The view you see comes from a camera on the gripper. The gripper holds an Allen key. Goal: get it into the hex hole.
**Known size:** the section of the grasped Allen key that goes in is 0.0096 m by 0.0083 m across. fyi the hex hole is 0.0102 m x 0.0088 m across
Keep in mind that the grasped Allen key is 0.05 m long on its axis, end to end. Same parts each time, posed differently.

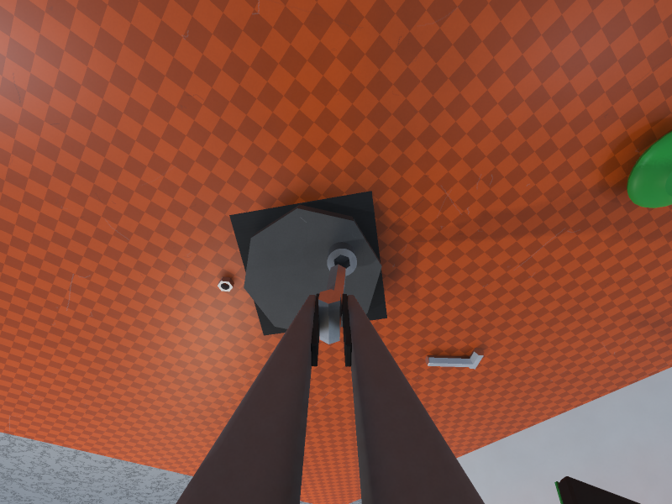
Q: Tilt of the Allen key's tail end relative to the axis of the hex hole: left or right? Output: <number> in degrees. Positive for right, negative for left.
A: -6
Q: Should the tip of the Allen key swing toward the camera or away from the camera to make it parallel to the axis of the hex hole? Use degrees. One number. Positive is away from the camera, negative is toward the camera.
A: 8
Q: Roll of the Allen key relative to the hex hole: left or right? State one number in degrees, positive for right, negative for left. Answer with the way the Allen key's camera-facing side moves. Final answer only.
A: 10
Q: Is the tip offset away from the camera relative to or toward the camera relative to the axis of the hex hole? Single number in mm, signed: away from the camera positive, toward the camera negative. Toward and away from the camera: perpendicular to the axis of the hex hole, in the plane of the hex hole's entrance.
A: 1.3

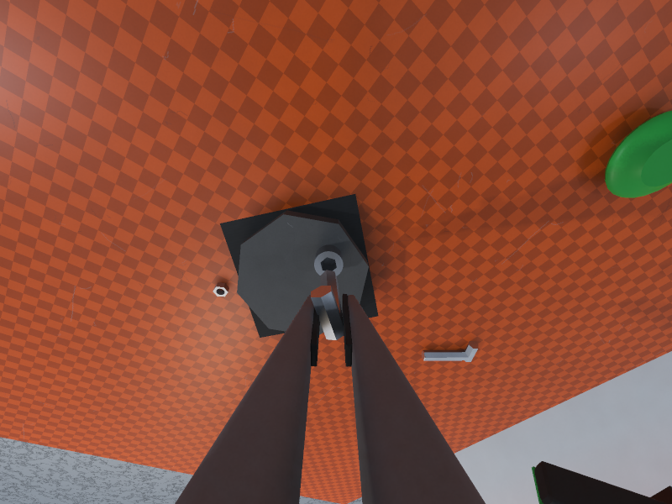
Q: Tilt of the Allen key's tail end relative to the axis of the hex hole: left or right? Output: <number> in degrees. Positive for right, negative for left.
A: 3
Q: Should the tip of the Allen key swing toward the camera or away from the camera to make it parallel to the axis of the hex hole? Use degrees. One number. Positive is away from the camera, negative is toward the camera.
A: 1
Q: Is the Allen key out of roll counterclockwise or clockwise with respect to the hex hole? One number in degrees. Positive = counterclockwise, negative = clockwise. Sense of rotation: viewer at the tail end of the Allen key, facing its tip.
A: 5
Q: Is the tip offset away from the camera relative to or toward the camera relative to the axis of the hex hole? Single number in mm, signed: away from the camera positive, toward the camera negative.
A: 1.5

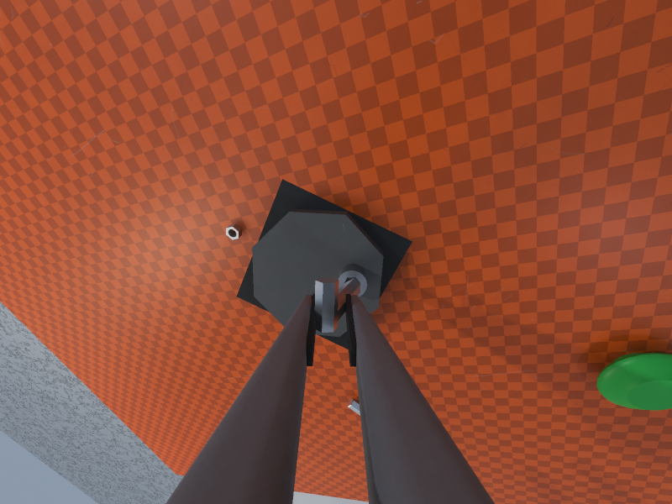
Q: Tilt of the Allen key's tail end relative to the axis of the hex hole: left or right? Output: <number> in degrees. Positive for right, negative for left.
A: -13
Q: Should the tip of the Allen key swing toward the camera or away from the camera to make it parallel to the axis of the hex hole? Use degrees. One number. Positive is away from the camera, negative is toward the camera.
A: -5
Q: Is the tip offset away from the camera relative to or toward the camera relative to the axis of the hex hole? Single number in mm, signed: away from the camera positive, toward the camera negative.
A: -2.5

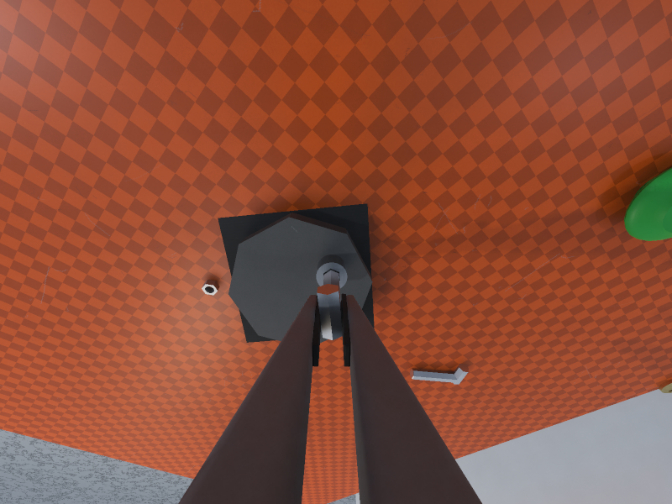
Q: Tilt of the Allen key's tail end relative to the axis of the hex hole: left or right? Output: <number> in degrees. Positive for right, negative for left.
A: 0
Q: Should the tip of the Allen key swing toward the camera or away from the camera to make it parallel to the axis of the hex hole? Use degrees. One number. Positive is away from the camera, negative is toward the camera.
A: 0
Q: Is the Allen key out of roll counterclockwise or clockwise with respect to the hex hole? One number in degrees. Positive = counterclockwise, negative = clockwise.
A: 0
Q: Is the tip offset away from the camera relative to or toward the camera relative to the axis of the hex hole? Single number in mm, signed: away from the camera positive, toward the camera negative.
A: 0.0

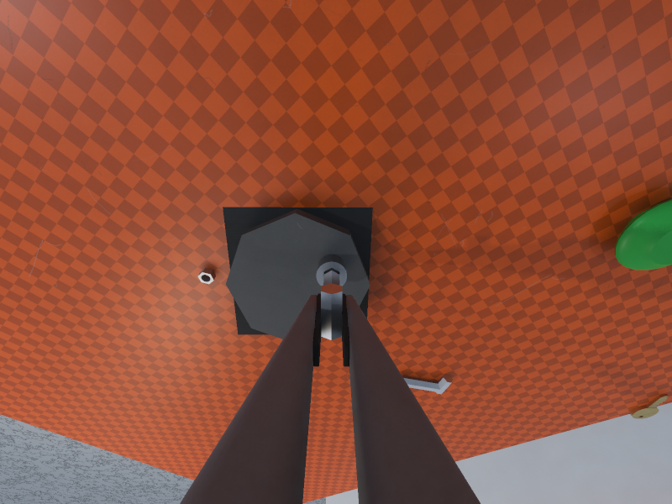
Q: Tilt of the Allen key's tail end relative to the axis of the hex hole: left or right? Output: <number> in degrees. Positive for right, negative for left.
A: 0
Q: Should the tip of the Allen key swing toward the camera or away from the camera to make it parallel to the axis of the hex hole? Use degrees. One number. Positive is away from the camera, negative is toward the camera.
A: 0
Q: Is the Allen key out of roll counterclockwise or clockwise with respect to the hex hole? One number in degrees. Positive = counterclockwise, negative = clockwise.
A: 0
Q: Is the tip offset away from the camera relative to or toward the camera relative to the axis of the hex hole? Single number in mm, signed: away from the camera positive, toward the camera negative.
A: 0.0

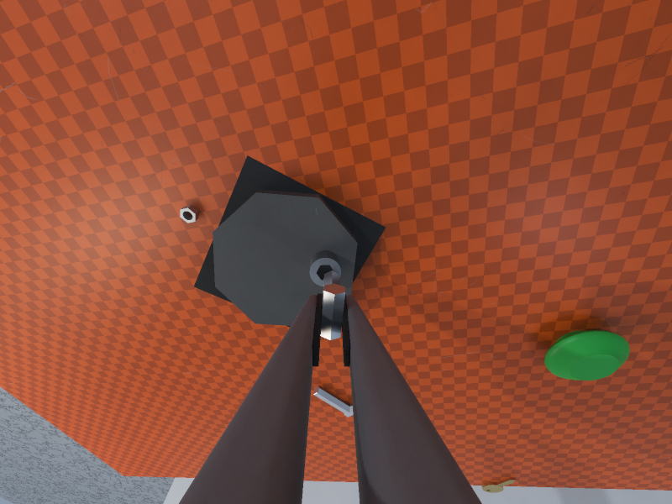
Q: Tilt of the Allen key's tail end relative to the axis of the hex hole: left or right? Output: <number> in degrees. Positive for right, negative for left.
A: -2
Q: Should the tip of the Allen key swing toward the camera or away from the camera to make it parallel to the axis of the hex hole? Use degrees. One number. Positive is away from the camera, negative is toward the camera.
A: 0
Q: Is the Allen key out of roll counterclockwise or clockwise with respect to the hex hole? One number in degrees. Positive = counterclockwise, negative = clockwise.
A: 23
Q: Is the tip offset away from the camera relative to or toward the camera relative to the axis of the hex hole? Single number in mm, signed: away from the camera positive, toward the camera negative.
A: 3.4

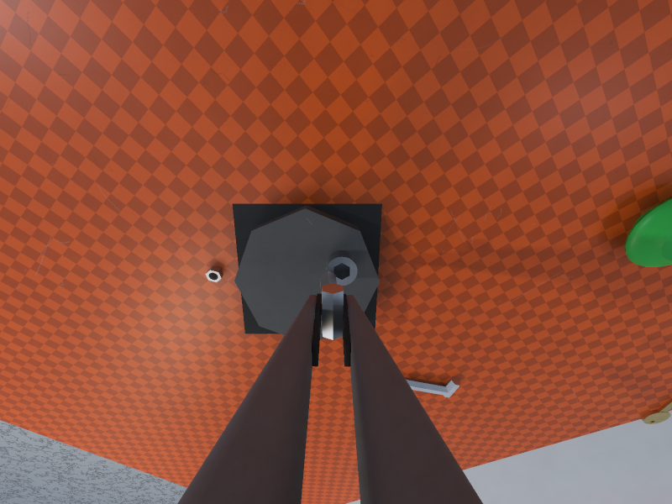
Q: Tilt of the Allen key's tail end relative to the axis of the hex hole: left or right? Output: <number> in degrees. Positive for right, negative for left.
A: 3
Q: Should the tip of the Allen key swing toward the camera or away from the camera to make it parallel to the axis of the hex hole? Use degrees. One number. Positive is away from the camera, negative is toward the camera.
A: 2
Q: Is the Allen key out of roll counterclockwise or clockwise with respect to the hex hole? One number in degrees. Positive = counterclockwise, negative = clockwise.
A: 0
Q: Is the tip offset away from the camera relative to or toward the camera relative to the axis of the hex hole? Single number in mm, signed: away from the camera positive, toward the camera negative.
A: 2.8

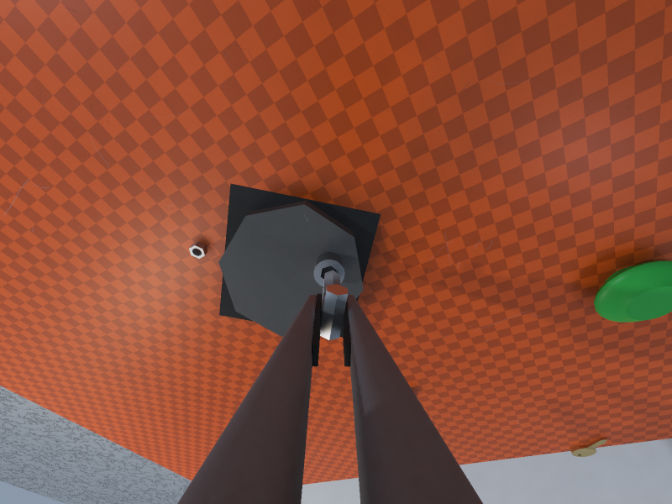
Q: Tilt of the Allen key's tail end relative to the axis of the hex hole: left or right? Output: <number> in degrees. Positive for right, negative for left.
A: 0
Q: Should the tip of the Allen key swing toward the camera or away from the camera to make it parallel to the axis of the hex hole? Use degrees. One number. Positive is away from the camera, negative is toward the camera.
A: 0
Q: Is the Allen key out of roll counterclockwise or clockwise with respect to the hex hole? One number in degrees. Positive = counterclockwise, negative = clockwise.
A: 3
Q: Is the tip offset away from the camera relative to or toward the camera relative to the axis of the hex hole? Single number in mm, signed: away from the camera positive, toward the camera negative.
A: 1.3
